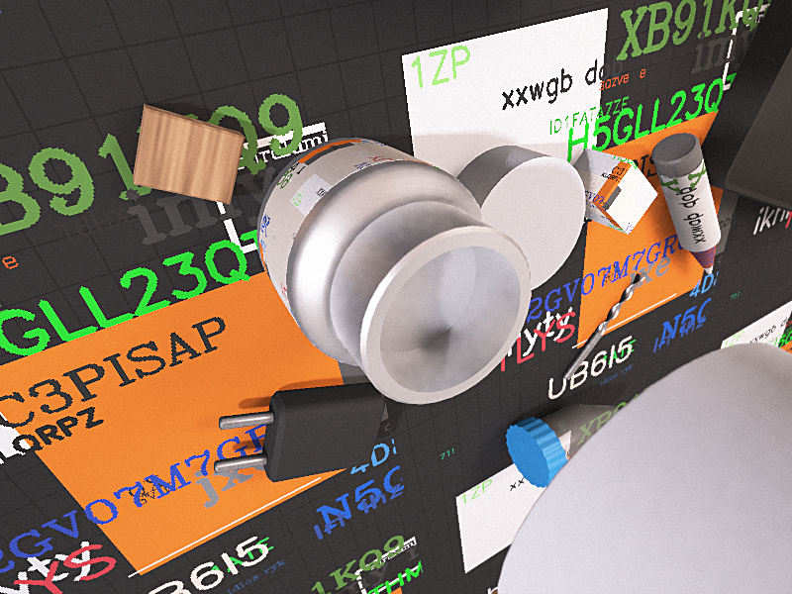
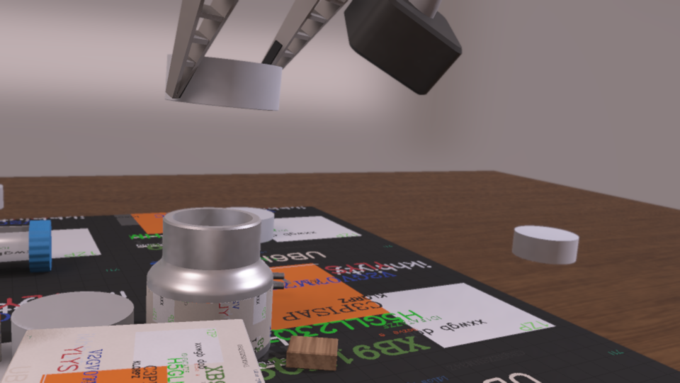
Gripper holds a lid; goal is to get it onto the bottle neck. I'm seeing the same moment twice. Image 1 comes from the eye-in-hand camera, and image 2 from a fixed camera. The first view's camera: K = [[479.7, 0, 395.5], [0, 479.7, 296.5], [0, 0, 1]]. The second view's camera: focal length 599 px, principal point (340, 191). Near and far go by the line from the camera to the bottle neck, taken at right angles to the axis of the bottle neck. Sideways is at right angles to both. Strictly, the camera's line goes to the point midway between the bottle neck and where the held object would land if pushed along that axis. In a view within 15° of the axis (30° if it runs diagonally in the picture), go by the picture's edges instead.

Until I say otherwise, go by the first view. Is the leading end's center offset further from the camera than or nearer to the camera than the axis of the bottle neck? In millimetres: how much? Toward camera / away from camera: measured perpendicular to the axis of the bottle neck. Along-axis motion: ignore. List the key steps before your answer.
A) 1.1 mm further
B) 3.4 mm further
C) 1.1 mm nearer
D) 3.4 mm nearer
The first view: leading end at (653, 501), bottle neck at (454, 323)
The second view: leading end at (222, 104), bottle neck at (213, 217)
Let g be the gap along the axis, d the offset away from the first view's camera, and s the offset downward in the first view
s ≈ 0.5 mm
In the first view it looks 36.3 mm out along the axis: 0.73 g + 0.69 d = 36.3
In the second view it looks 51.5 mm out along the axis: 0.98 g + 0.14 d + 0.17 s = 51.5
Solving: g = 53.0 mm, d = -3.4 mm
=> D
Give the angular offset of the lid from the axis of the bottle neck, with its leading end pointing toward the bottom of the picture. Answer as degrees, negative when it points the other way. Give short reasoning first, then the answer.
Leading end at (653, 501)
10 mm back along its center line: (722, 566)
If it were straight, that would be at (725, 564)
The difference has a component of 2.9 px toward the bottom of the picture
At about 8.27 px/mm, that's 2.9 / 8.27 = 0.4 mm
Its tail end leans asin(0.4 / 10) = 2° that way, so its leading end points toward the top of the picture
=> -2
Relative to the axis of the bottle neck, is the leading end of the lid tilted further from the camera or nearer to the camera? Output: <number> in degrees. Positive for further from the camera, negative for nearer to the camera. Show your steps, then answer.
If it were straight, the lid would be seen about 74° from end-on
It's seen about 72° from end-on
Its tail end leans 74 - 72 = 2° nearer to the camera, so its leading end points further from the camera
=> 2
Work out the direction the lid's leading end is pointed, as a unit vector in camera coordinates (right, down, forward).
[-0.42, -0.45, 0.79]
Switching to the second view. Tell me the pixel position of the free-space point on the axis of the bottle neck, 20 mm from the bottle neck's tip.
(214, 175)
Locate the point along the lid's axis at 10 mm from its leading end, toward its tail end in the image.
(224, 82)
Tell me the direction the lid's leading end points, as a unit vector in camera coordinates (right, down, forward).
[-0.10, 0.98, 0.15]
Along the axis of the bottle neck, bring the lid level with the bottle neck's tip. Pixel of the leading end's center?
(219, 217)
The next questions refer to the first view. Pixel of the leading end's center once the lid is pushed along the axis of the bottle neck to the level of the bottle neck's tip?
(445, 318)
